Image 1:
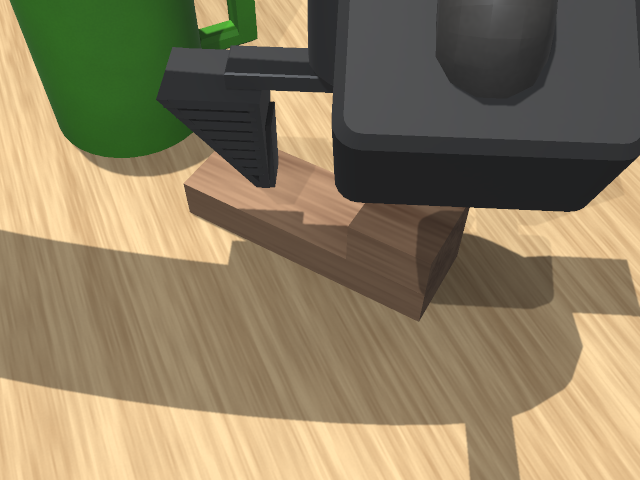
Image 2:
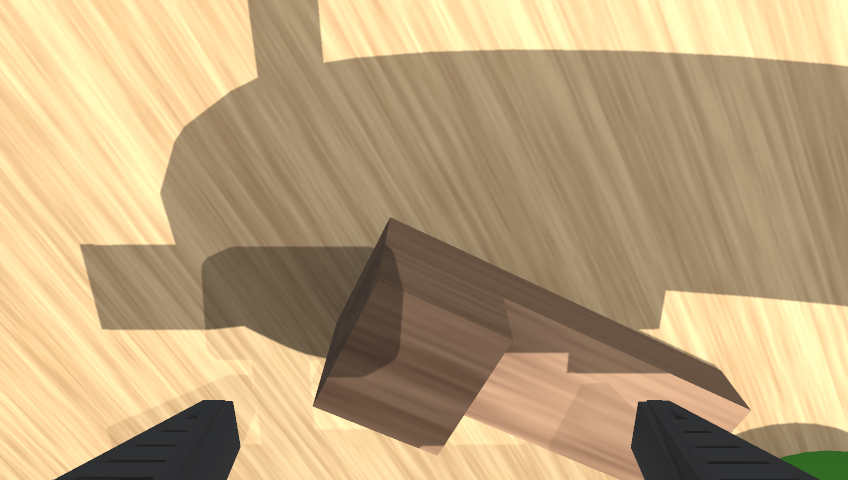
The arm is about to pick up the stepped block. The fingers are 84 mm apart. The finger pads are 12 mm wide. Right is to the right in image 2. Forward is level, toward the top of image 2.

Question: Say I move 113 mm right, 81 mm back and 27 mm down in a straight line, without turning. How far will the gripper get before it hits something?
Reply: About 58 mm
